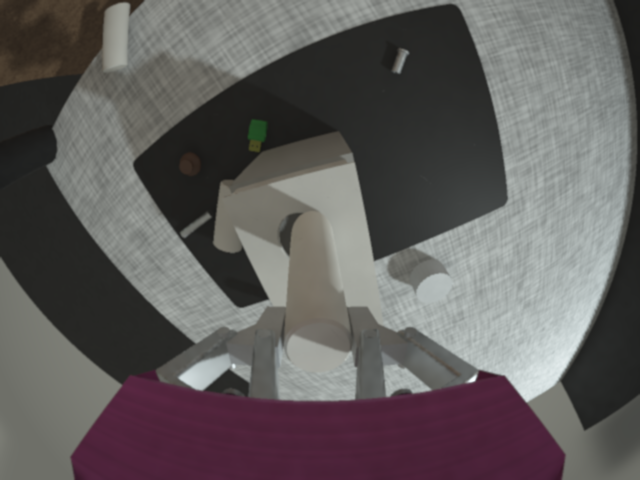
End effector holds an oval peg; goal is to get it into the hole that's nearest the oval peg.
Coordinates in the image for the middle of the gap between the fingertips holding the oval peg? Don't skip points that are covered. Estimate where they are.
(317, 316)

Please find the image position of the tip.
(312, 236)

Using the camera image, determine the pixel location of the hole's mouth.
(302, 241)

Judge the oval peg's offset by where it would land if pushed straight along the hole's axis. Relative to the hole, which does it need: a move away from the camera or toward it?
away

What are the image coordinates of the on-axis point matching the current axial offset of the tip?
(302, 242)

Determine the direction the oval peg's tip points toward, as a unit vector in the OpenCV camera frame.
[-0.06, -0.51, 0.86]

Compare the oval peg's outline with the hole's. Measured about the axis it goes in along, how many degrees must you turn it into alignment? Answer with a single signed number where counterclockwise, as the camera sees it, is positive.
+15 degrees

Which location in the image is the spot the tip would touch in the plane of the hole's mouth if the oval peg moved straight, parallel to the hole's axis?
(312, 236)

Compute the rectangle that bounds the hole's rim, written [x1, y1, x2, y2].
[279, 213, 326, 266]

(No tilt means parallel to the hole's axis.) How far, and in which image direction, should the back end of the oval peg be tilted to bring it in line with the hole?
3° to the left

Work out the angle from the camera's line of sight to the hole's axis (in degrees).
32

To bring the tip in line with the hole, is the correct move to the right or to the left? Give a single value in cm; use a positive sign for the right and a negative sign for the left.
-0.57

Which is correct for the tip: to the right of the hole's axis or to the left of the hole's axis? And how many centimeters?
0.57 cm right

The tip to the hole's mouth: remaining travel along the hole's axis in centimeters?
0.07 cm
